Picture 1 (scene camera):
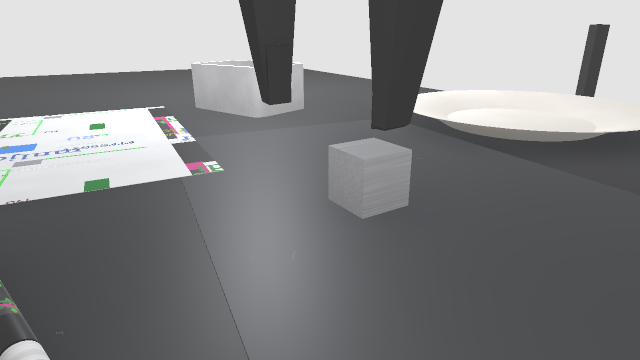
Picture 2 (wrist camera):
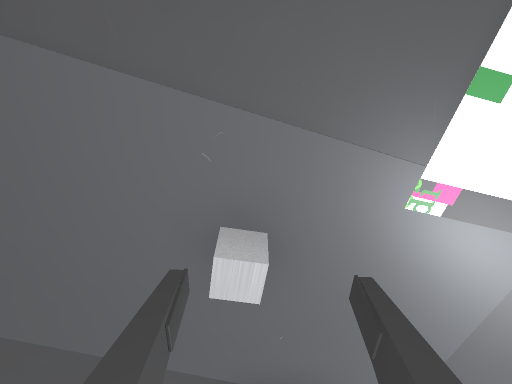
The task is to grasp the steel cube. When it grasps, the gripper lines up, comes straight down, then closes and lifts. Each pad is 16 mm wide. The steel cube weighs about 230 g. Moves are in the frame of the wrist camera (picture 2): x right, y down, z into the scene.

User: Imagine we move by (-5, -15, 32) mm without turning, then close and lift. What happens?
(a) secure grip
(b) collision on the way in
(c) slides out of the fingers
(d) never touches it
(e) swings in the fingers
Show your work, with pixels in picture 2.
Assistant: Open fingertips: (193, 240) and (326, 245)
Their height above the table: 13 mm
Way in: clear.
The fingers overlap it by 18 mm from their tips.
Width at the pads: 31 mm
Once gripped, the pads press on it about 5° from head-on.
Weight: about 230 g
Center of mass: (239, 264), 13 mm horizontally from the middle of where it's gripped
The pads can hold that.
Answer: a
